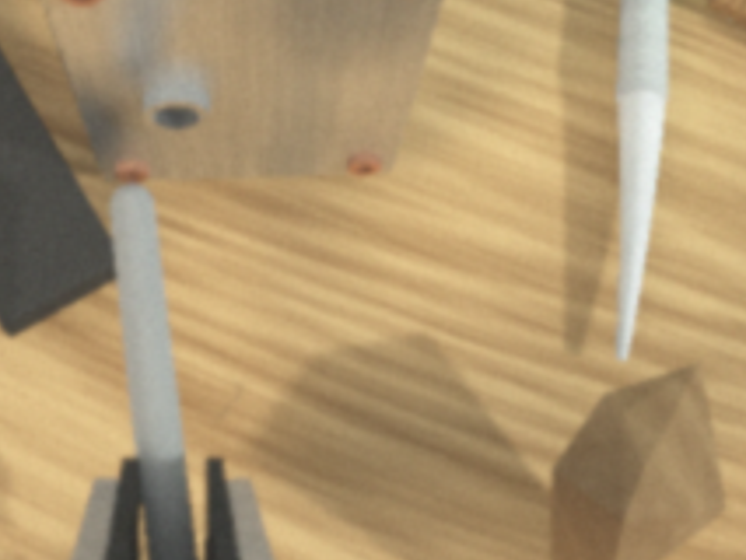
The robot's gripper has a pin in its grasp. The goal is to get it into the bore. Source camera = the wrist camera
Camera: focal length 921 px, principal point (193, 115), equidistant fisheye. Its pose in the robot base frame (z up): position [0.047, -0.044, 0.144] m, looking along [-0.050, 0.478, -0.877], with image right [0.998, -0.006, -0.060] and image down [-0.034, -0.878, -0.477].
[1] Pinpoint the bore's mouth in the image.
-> (176, 117)
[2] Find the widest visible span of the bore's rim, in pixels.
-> 48
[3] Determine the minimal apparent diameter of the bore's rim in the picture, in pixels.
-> 23
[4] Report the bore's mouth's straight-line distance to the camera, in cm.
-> 12.7 cm
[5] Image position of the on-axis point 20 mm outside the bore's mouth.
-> (176, 255)
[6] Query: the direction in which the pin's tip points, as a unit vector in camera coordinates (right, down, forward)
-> [-0.13, -0.83, 0.55]
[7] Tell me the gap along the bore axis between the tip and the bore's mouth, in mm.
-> 6.2
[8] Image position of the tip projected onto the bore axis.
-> (176, 158)
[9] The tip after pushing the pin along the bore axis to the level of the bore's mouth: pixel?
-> (131, 148)
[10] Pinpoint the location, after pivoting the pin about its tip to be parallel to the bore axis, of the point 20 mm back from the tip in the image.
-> (127, 321)
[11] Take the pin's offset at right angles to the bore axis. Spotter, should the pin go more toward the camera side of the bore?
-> Yes
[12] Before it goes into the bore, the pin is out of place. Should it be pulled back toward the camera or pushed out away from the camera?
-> Pulled back
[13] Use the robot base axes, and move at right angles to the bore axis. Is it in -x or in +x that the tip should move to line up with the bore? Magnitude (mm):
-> 7.3 mm +x
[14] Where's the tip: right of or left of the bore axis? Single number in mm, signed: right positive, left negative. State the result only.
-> -6.3
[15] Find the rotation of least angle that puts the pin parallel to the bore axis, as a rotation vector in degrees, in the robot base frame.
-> [5, 0, -7]
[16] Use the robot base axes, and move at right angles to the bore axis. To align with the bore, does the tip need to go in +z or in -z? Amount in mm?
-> 9.1 mm +z
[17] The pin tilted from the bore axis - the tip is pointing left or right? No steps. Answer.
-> left
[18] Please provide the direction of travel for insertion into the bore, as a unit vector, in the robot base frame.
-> [0.00, 1.00, 0.00]
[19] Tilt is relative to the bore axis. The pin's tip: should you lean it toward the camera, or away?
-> toward
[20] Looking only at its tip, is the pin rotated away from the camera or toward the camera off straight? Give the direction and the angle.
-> Away from the camera, 5°
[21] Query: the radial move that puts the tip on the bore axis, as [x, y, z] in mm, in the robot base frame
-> [7.3, 0.0, 9.1]
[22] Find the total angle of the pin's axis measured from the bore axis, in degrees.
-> 8
